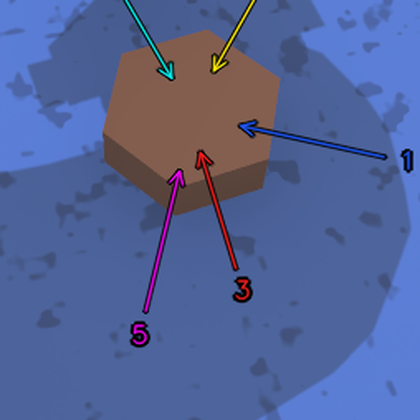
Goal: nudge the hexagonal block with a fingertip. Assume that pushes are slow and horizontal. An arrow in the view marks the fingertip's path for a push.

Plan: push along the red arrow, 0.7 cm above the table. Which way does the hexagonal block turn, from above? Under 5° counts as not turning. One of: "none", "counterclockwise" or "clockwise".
none
